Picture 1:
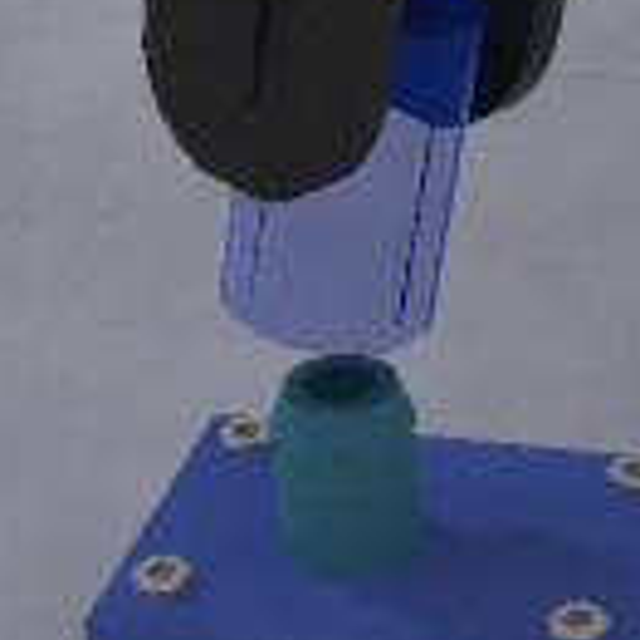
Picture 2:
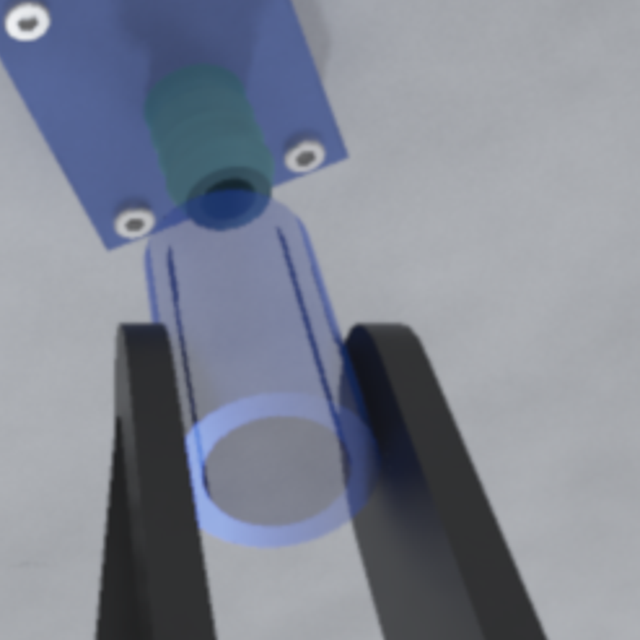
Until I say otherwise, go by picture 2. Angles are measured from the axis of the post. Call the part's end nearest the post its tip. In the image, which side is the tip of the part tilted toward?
Right
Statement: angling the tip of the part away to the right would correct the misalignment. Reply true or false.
false
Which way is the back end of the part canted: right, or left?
It's canted left.
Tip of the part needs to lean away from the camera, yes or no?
No
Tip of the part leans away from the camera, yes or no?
Yes
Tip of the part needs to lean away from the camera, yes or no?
No
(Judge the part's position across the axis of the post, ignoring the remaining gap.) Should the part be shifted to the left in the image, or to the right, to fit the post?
It should be shifted to the right.
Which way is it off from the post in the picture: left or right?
Left
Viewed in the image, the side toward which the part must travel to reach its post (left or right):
Right
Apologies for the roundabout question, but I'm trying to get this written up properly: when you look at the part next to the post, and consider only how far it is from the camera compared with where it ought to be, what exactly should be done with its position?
Move it closer to the camera
